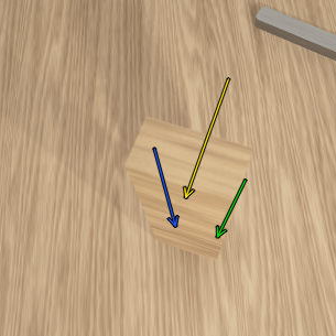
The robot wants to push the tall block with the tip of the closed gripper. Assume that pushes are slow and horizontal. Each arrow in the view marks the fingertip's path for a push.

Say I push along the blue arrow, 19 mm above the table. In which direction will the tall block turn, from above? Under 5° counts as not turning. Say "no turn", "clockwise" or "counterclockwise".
counterclockwise
